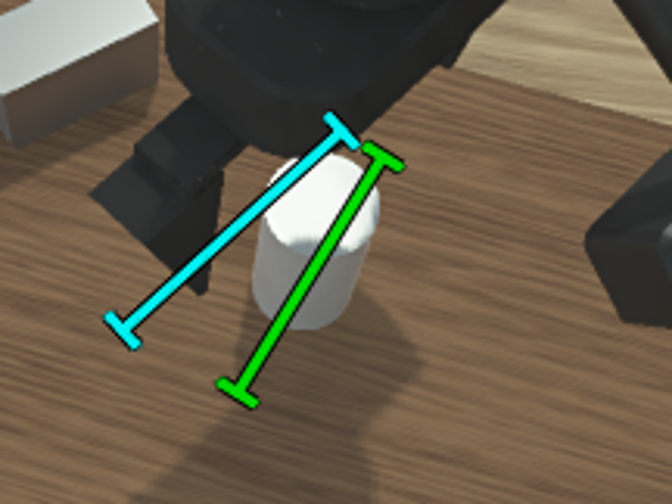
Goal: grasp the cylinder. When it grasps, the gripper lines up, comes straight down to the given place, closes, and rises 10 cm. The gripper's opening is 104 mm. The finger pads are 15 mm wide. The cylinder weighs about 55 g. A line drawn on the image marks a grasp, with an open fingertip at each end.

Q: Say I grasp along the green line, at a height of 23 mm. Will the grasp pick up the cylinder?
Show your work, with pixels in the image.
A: Open fingertips: (237, 392) and (382, 156)
Way in: clear.
The fingers overlap it by 34 mm from their tips.
Width at the pads: 36 mm
Once gripped, the pads press on it head-on.
Weight: about 55 g
Center of mass: (311, 246), 4 mm horizontally from the middle of where it's gripped
The pads can hold that.
Answer: Yes.
